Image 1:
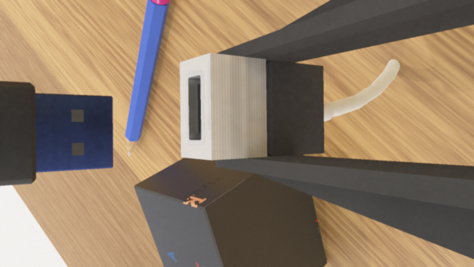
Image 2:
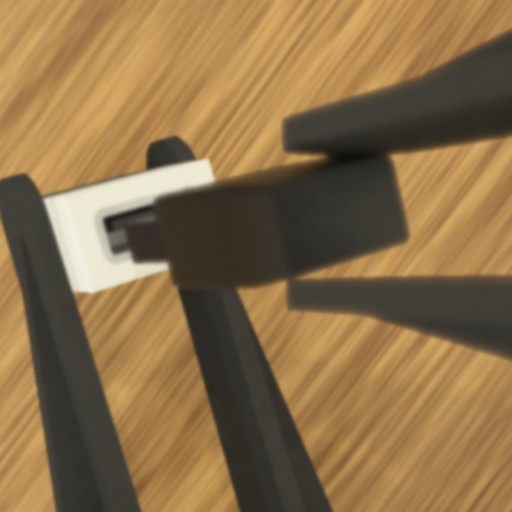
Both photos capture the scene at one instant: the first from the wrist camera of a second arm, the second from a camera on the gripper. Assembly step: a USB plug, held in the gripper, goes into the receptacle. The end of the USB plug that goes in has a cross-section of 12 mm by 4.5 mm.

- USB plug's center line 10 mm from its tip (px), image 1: (45, 132)
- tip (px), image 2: (177, 231)
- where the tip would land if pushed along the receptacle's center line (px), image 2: (121, 234)
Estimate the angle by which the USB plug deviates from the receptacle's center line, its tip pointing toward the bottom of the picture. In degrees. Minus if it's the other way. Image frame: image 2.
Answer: 1.0
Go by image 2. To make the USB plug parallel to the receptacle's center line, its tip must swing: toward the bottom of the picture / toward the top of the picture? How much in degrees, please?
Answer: 1.0° up
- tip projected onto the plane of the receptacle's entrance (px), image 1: (195, 130)
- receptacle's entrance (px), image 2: (152, 223)
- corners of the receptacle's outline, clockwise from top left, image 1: (188, 77), (200, 74), (201, 140), (189, 140)
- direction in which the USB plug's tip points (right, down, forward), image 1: [0.83, -0.01, 0.56]
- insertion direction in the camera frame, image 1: [0.82, -0.01, 0.58]
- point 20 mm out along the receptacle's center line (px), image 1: (89, 105)
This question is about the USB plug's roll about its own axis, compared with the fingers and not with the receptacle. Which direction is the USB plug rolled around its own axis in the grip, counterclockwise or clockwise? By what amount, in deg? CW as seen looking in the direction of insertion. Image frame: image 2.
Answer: 13.7° counterclockwise
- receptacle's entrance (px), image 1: (194, 108)
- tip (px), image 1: (109, 131)
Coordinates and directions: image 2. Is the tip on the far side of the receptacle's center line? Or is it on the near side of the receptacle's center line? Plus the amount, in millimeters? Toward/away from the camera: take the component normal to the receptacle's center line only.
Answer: 4.2 mm to the near side
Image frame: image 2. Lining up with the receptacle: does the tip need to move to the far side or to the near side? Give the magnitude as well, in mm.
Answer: 4.2 mm to the far side
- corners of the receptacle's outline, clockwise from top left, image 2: (101, 217), (191, 192), (201, 229), (112, 256)
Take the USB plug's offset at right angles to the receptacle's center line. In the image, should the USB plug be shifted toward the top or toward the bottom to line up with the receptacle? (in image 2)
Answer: Toward the top
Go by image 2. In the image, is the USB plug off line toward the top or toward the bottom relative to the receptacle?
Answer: Toward the bottom
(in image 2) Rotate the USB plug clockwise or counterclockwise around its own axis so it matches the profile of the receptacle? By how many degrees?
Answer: 1.3° counterclockwise
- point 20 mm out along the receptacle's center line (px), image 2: (224, 218)
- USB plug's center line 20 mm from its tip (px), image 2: (264, 222)
